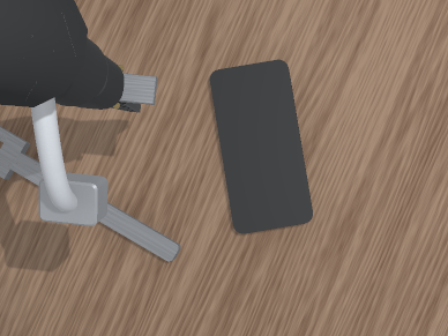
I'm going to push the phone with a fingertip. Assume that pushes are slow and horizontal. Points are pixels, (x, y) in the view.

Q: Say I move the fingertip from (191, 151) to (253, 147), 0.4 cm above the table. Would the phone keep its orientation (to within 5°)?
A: Yes.
